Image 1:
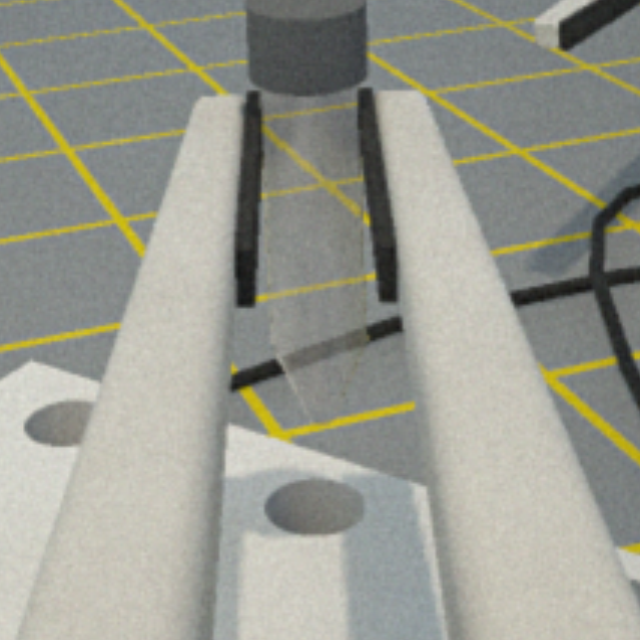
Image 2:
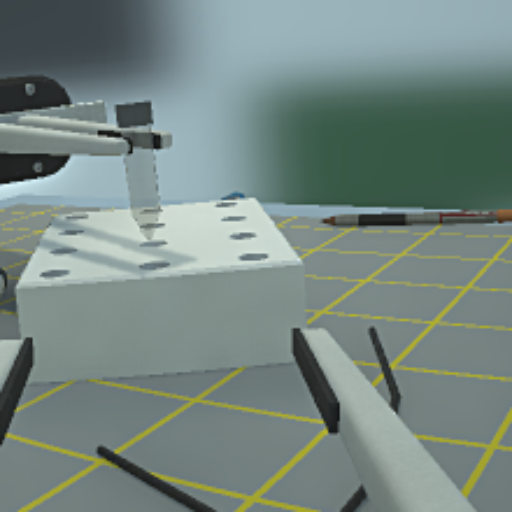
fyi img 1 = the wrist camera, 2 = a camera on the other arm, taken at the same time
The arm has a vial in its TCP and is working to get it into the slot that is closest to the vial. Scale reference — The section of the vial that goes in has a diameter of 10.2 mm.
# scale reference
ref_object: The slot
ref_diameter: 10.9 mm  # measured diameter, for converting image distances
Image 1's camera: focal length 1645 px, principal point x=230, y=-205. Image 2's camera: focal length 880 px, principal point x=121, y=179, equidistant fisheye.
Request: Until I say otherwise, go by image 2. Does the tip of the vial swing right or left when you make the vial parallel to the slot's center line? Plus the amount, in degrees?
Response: left, 1.9°
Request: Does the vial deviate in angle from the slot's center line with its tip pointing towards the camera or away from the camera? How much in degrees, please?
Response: towards, 3.1°
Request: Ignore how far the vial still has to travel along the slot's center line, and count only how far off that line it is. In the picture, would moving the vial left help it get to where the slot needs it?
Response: No
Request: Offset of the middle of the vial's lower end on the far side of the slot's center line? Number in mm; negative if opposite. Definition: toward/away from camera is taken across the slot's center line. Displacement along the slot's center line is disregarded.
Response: -1
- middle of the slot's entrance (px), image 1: x=315, y=506
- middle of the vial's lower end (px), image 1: x=322, y=418
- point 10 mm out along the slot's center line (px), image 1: x=311, y=419
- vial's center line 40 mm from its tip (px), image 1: x=308, y=62
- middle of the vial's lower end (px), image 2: x=149, y=238
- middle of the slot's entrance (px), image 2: x=154, y=265
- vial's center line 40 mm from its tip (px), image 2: x=135, y=122
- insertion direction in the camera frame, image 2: [0.09, 0.99, 0.14]
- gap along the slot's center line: 10 mm
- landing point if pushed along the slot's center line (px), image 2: x=151, y=266
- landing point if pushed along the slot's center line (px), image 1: x=325, y=506
